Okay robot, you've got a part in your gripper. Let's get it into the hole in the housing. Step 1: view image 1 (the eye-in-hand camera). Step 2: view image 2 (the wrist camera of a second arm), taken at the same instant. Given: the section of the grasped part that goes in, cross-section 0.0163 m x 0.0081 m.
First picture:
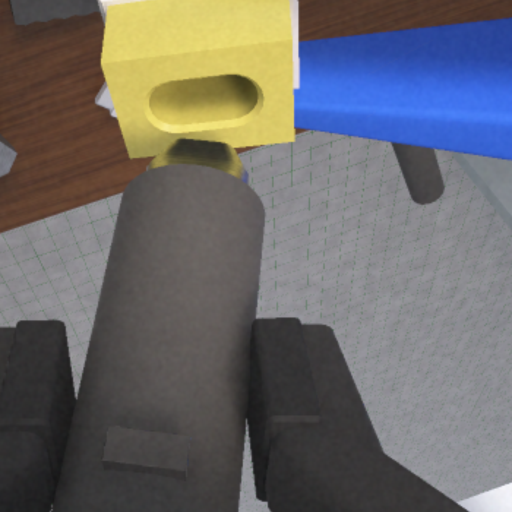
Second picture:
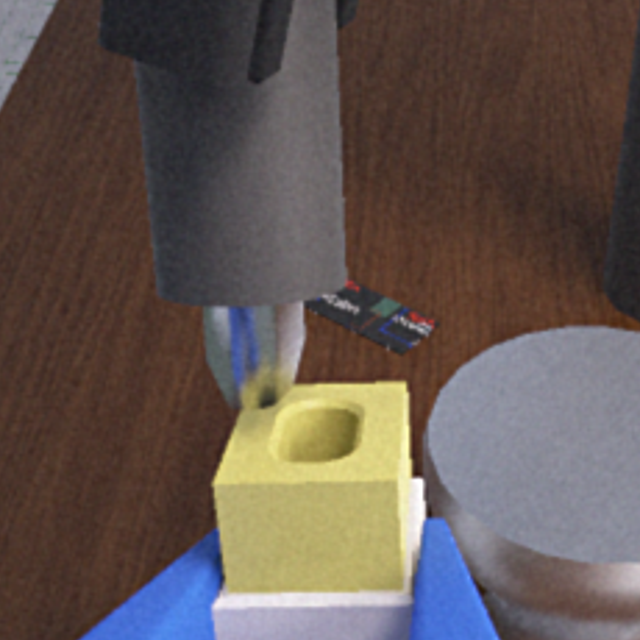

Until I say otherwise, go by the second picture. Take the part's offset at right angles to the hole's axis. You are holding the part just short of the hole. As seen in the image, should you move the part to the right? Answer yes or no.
Yes
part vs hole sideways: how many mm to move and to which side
6 mm, right
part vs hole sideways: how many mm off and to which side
6 mm, left
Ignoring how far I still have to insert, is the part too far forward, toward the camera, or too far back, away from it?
It's too far back.
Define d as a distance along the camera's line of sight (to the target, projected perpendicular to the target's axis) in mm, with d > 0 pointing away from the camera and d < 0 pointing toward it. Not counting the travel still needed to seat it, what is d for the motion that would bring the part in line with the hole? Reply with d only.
-2
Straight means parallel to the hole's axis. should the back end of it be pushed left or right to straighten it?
left
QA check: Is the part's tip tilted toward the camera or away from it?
The tip is tilted 5.8° toward the camera.
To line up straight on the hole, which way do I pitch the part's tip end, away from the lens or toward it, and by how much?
Away from the lens, 5.8°
